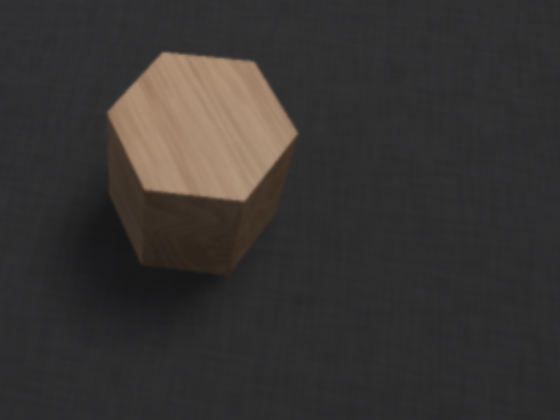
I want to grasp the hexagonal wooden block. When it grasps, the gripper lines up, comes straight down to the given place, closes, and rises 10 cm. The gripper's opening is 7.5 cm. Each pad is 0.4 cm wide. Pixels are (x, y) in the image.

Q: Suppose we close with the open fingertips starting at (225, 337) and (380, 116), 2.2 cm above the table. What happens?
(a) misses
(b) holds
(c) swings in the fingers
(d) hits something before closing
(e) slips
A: a
